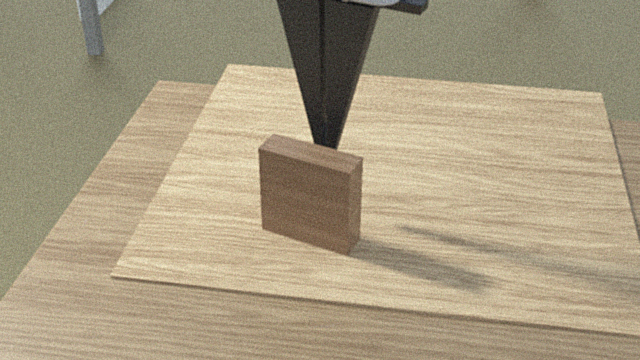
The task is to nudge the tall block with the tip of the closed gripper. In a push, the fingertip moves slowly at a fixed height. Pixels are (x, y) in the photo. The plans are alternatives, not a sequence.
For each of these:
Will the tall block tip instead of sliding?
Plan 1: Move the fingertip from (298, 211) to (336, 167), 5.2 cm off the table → Yes.
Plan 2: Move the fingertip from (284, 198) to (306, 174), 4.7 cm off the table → Yes.
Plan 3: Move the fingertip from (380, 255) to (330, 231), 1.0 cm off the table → No.
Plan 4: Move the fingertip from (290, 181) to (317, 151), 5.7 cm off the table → Yes.
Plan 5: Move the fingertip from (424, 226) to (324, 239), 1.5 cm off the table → No.
